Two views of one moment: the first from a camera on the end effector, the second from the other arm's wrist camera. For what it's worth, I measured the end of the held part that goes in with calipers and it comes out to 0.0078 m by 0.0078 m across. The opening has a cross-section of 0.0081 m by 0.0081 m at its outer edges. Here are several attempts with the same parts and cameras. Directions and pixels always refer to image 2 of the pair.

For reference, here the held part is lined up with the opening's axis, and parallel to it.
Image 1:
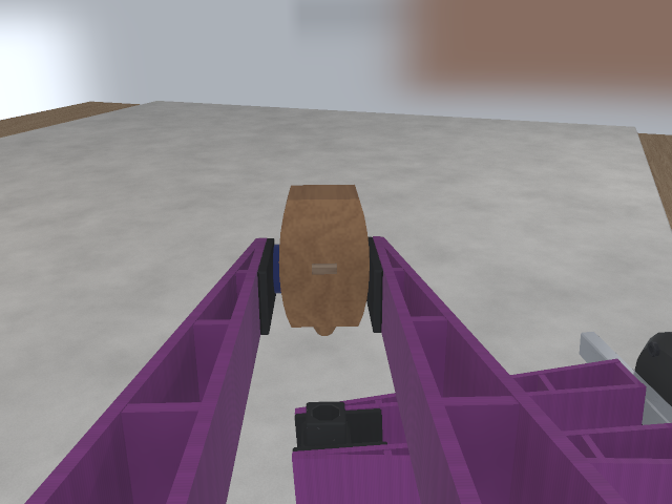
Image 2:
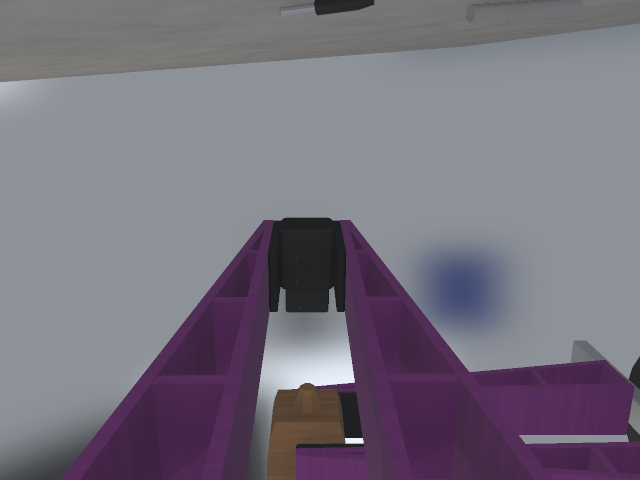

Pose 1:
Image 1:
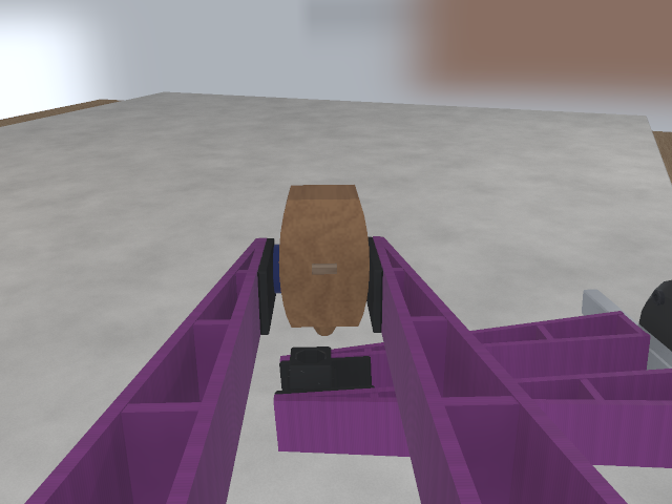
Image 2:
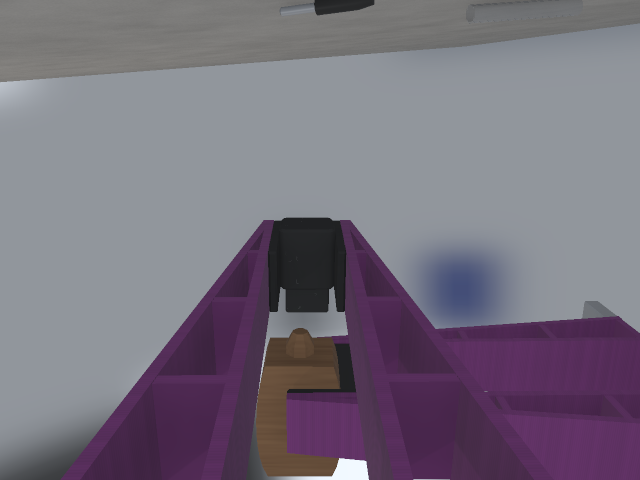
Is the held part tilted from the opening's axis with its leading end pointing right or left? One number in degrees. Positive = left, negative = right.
0

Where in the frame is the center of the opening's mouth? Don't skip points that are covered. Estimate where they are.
(307, 304)

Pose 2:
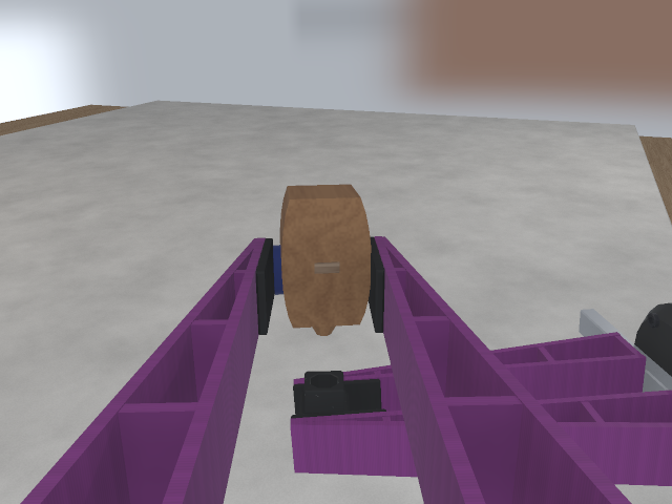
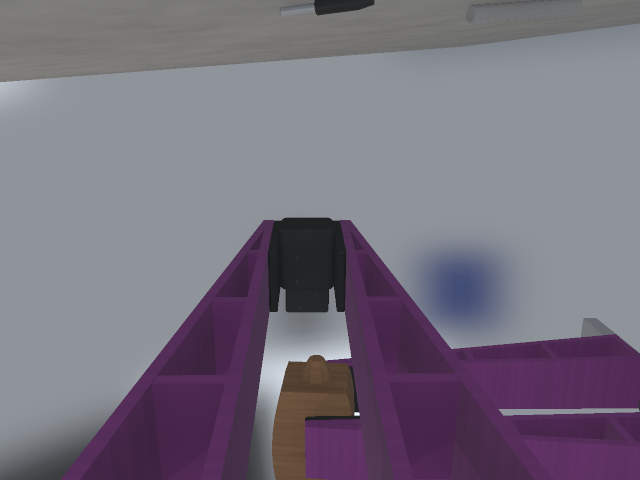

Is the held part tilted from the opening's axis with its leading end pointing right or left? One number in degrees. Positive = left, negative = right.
0

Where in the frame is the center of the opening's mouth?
(307, 304)

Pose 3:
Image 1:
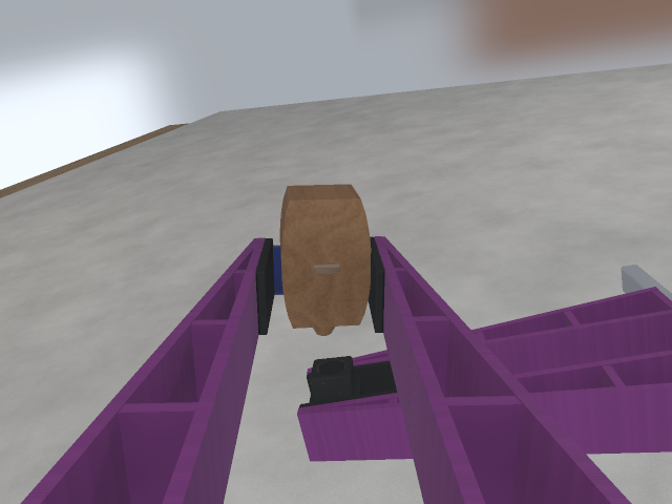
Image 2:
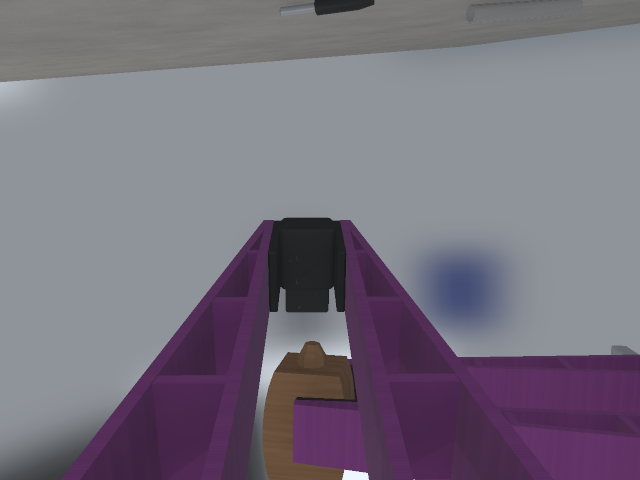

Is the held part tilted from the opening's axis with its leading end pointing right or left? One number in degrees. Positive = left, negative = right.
-1

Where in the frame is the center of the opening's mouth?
(307, 304)
